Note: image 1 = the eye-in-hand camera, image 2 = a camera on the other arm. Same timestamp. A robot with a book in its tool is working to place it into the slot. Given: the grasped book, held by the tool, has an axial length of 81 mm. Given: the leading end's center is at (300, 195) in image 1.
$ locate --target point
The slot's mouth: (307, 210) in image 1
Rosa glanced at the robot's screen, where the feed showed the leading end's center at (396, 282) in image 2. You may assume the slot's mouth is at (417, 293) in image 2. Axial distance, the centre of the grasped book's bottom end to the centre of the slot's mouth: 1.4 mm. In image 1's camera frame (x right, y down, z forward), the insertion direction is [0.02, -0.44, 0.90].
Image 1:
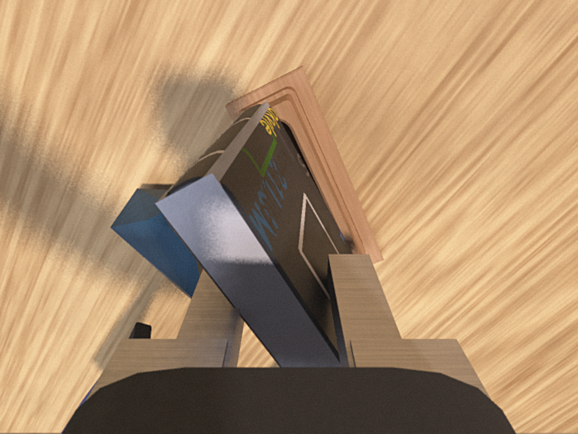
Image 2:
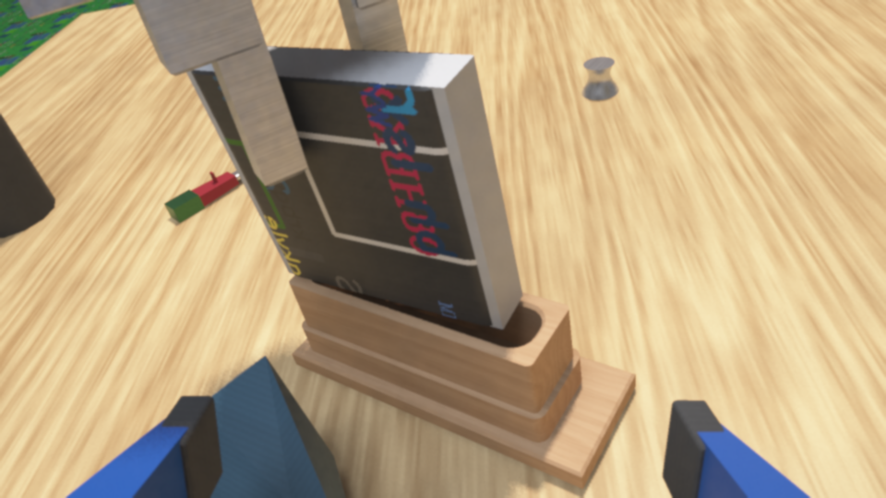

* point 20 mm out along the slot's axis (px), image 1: (309, 231)
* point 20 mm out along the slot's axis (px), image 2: (404, 246)
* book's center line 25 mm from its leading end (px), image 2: (375, 226)
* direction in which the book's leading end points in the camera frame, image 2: [0.22, 0.73, 0.64]
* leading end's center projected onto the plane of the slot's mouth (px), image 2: (396, 285)
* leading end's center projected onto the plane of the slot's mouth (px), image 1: (300, 194)
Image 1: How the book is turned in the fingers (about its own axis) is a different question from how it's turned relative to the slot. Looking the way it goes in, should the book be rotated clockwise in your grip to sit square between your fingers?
Yes
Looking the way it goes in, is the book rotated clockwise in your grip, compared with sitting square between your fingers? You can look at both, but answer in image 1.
No
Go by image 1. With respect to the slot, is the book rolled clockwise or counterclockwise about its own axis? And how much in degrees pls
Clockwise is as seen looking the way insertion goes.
counterclockwise, 3 degrees
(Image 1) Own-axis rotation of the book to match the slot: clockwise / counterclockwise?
clockwise
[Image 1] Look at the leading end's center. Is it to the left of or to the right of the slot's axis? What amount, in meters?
left, 0.0029 m
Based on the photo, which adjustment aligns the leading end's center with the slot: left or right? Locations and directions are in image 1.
right
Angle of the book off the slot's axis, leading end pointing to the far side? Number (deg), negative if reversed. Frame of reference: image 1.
-1
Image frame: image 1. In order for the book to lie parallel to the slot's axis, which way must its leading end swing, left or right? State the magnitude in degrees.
left, 3 degrees
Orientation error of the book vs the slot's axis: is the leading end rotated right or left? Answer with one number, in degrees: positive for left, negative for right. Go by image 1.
-3
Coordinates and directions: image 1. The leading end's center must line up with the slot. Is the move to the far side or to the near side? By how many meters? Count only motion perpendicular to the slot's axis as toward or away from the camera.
far side, 0.0085 m
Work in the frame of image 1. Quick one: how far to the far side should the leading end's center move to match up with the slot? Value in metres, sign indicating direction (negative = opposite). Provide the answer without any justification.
0.0085
